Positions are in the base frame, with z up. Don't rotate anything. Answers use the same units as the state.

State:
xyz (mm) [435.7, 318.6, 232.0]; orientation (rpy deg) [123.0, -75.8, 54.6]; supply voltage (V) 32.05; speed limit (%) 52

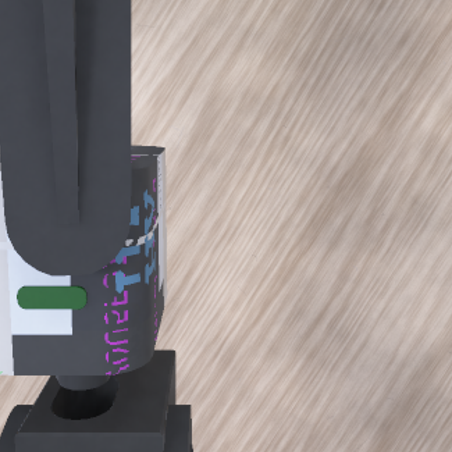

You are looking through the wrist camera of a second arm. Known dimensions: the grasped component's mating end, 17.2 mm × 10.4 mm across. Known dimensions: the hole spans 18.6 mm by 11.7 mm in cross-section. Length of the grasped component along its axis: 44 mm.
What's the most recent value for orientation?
[123.0, -75.8, 54.6]
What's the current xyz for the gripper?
[435.7, 318.6, 232.0]
